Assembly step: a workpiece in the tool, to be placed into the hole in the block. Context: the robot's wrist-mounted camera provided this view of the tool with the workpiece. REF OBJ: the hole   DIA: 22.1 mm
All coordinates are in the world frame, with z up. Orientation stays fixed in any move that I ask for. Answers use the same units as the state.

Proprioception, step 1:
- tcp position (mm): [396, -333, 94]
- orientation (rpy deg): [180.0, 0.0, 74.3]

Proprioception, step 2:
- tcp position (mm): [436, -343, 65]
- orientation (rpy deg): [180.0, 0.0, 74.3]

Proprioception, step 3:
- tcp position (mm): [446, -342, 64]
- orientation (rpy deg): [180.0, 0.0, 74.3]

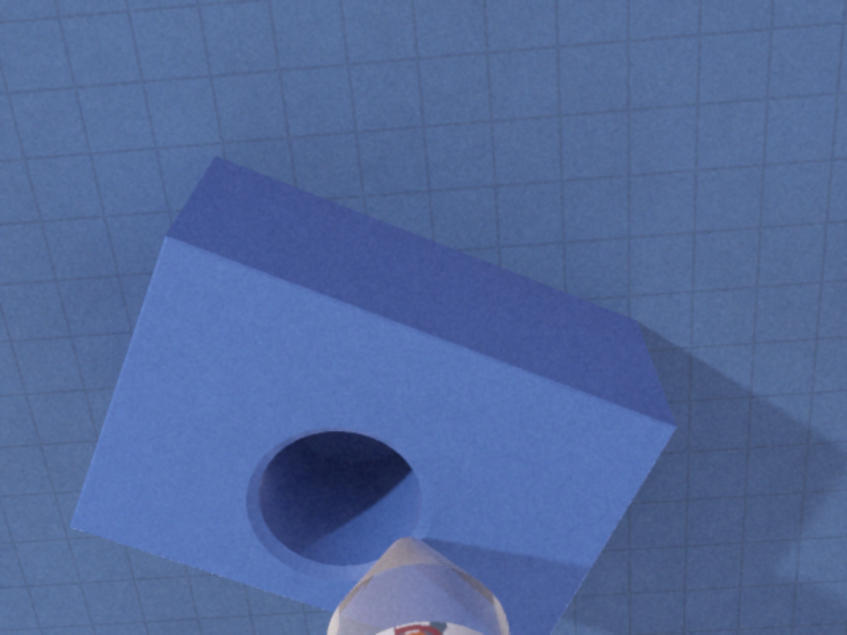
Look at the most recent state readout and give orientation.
[180.0, 0.0, 74.3]
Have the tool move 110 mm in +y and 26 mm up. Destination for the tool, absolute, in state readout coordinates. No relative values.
[446, -232, 90]
